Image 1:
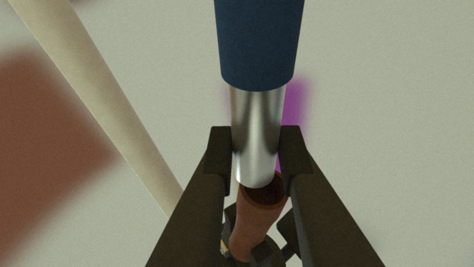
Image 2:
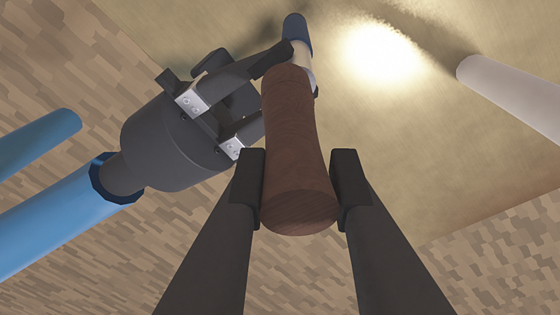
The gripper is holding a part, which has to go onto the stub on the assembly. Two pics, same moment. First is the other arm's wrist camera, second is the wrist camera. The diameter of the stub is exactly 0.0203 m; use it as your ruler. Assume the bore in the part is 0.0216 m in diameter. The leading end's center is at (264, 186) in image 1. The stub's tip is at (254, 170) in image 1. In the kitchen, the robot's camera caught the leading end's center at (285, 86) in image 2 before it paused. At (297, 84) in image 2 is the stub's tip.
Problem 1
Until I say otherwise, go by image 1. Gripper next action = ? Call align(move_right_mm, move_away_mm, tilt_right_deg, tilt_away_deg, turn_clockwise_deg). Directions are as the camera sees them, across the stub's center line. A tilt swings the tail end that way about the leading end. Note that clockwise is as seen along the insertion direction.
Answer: align(-5.7, 4.1, 8, 1, 0)

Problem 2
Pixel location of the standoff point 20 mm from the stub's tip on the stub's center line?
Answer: (253, 191)

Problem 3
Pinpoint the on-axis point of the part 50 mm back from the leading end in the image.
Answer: (250, 226)

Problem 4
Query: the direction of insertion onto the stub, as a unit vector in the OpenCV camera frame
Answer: [-0.04, -0.71, -0.70]

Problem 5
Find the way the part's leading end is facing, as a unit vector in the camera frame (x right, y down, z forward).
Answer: [0.10, -0.71, -0.70]

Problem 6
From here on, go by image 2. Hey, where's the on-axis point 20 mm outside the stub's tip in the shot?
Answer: (298, 99)

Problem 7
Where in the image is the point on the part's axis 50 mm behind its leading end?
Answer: (292, 148)

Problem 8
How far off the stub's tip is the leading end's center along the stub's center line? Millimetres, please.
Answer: 7.0 mm

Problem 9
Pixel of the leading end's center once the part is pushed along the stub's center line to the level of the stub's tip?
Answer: (285, 81)

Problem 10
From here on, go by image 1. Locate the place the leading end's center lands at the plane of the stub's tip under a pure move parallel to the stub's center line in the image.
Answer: (265, 178)

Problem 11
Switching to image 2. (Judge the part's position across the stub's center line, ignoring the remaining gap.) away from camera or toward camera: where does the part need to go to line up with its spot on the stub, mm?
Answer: away from camera, 2.0 mm

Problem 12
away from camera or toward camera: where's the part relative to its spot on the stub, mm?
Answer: toward camera, 2.0 mm
